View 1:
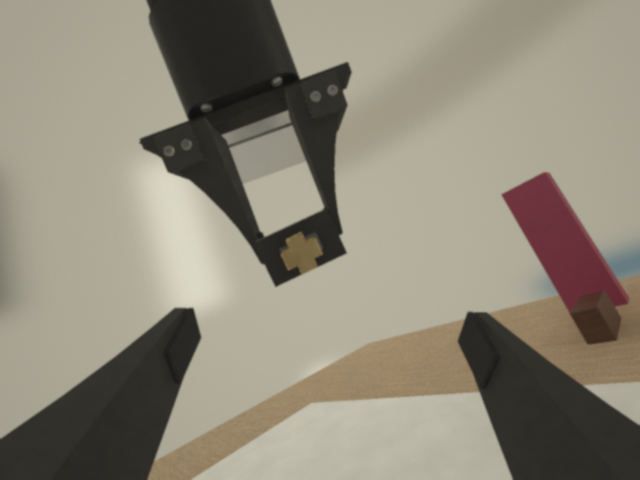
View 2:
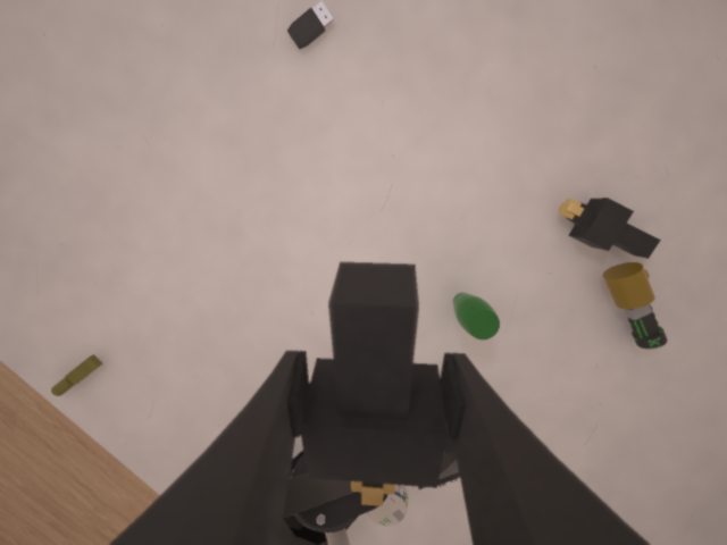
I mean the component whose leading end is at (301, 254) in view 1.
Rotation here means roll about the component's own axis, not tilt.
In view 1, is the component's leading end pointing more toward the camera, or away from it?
Toward
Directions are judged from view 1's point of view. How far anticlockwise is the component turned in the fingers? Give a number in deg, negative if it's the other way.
4
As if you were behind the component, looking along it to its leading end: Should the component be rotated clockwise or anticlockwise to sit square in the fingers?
Anticlockwise
